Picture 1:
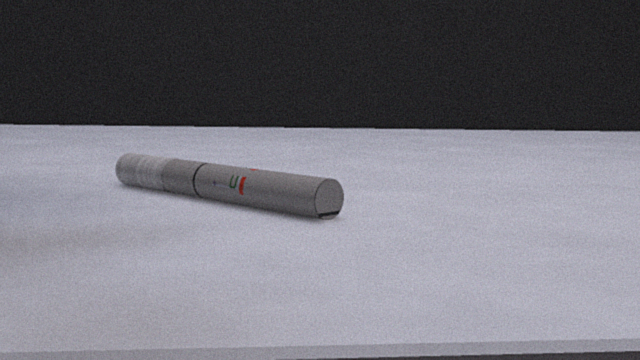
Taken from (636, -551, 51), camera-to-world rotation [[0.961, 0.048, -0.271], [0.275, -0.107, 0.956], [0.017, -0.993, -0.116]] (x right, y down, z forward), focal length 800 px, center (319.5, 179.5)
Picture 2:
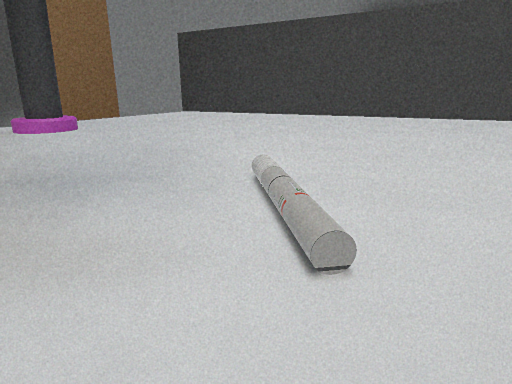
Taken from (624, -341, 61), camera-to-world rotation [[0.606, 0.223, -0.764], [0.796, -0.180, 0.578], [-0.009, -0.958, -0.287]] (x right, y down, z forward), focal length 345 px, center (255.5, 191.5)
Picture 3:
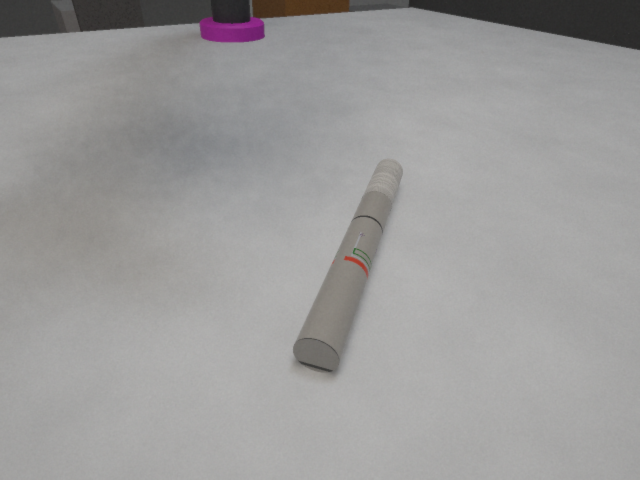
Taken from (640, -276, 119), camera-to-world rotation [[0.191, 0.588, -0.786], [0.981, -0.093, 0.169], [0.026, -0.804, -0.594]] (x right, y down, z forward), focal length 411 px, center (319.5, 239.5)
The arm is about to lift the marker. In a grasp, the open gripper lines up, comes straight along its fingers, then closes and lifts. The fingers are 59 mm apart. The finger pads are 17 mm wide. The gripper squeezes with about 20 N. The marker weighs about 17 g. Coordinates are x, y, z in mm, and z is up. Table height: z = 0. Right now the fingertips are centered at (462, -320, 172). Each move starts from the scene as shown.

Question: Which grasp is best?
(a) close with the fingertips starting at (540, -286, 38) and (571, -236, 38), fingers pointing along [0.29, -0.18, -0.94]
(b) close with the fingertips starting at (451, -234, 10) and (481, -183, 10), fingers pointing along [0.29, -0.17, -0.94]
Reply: (b)

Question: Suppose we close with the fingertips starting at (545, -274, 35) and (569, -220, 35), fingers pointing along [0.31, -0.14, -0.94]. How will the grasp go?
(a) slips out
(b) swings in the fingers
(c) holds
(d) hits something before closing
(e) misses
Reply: e

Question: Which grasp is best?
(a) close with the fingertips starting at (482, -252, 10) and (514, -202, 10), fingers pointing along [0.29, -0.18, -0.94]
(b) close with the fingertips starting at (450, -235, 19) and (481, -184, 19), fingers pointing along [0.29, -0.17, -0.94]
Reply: (a)

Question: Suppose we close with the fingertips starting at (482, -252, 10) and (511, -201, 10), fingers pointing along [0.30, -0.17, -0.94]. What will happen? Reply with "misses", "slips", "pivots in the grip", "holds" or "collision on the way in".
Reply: holds

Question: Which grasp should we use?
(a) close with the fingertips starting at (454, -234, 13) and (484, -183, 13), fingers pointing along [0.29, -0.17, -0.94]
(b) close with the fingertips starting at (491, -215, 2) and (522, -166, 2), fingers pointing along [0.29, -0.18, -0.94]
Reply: (a)
